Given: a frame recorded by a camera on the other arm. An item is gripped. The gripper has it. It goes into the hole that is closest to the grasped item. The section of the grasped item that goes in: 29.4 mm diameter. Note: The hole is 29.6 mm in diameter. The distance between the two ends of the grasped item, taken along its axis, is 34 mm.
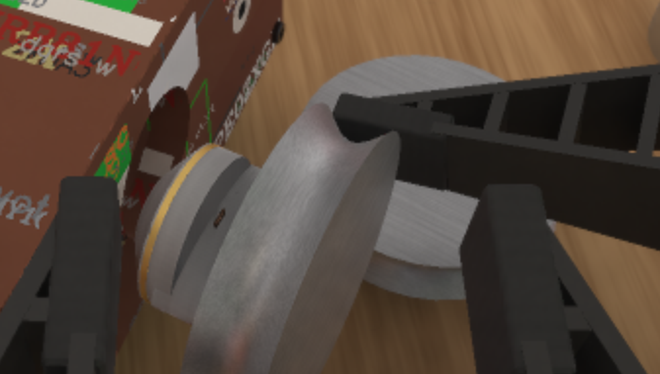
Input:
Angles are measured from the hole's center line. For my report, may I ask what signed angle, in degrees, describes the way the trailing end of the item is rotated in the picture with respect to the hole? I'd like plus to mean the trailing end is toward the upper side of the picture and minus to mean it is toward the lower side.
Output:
-5°

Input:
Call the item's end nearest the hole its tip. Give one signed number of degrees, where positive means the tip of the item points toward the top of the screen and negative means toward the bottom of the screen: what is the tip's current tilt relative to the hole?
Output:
5

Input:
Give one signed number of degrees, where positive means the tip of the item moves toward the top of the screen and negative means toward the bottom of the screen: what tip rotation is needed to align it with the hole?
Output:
-5

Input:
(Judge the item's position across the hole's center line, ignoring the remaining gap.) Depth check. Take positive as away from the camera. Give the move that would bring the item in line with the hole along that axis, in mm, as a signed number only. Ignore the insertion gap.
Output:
+11

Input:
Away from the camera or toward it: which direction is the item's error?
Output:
Toward the camera.

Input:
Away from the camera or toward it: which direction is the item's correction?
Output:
Away from the camera.

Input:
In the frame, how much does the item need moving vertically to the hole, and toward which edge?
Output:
8 mm, toward the top edge

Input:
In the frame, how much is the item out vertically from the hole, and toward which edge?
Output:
8 mm, toward the bottom edge

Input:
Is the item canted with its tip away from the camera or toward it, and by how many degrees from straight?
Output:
Tip away from the camera, 2°

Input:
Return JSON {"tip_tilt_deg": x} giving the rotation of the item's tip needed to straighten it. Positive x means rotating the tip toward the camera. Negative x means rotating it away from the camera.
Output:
{"tip_tilt_deg": 2}

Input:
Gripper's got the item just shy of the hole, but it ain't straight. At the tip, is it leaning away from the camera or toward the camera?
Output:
Away
